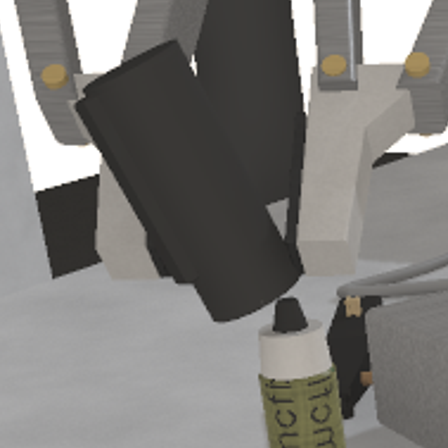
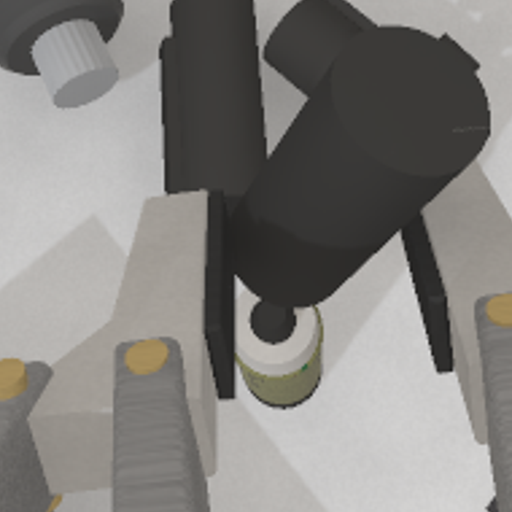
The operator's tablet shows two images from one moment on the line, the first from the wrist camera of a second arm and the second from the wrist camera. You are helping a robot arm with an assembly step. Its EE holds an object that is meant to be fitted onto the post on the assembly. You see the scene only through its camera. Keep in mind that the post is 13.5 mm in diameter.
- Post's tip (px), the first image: (286, 300)
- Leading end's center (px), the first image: (257, 297)
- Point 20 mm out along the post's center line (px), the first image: (270, 191)
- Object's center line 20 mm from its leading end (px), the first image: (202, 196)
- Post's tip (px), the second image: (271, 313)
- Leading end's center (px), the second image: (287, 245)
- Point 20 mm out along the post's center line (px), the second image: (265, 284)
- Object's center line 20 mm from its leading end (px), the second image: (334, 189)
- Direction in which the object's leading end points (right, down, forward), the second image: [-0.24, 0.54, 0.81]
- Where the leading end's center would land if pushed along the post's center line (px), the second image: (287, 250)
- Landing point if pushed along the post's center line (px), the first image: (259, 314)
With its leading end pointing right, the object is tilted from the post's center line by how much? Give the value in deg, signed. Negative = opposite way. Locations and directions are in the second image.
-19
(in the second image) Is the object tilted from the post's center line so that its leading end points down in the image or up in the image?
Down
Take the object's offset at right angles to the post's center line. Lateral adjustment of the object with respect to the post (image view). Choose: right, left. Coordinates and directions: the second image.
Left
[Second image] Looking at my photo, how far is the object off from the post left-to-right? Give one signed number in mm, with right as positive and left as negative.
+2.5 mm
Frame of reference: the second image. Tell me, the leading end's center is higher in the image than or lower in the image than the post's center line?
Higher
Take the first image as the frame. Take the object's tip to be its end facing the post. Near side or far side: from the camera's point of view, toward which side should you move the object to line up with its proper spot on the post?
Far side
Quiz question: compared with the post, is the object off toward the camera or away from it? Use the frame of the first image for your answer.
Toward it
